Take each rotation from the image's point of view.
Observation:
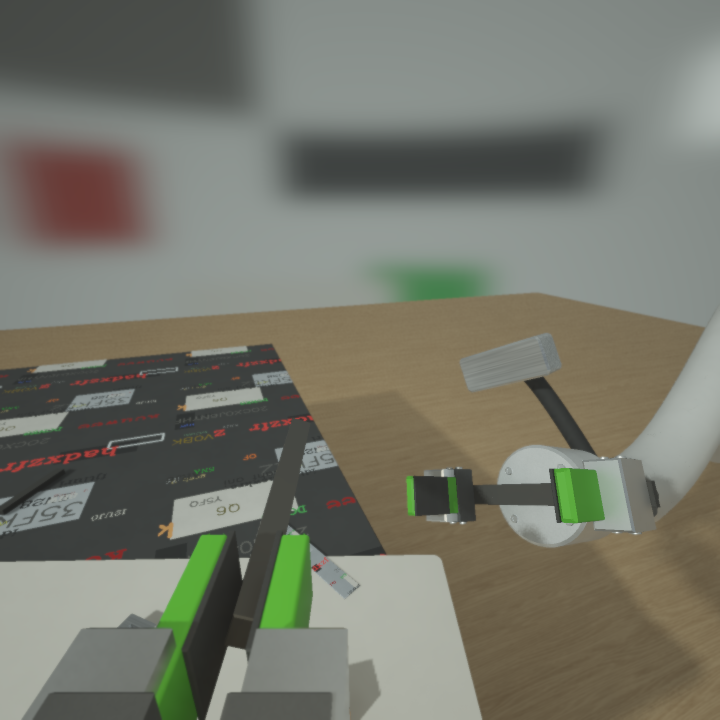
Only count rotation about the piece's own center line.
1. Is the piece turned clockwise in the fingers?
yes
